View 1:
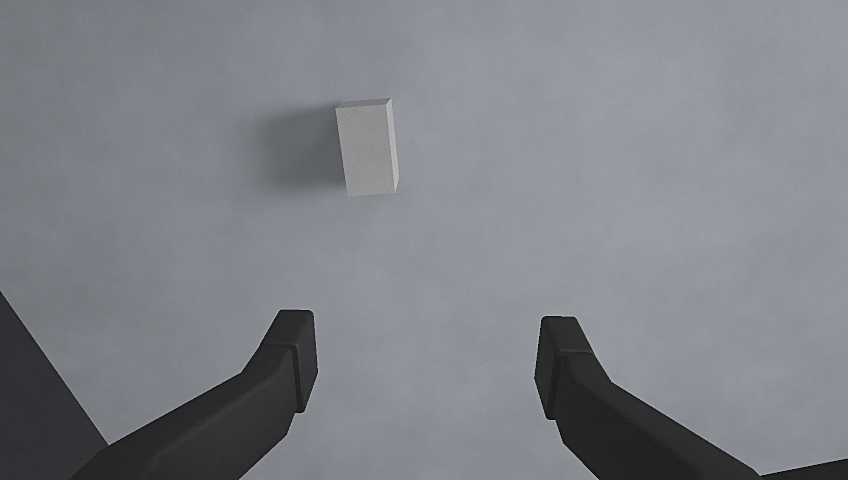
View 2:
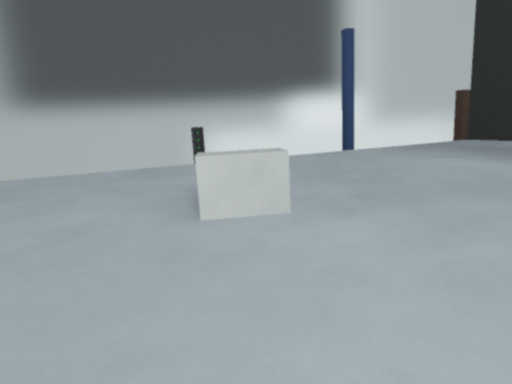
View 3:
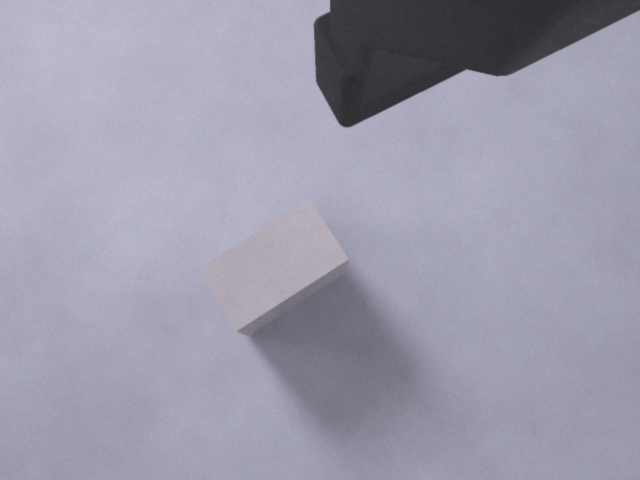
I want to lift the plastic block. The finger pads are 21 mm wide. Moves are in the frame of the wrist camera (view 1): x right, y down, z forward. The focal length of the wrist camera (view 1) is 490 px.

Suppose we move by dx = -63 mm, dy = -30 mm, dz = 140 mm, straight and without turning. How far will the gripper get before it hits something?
All the way

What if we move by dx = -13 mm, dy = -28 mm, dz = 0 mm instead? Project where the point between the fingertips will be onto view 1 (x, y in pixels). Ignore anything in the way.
[383, 252]

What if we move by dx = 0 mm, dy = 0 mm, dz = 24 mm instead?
[426, 331]
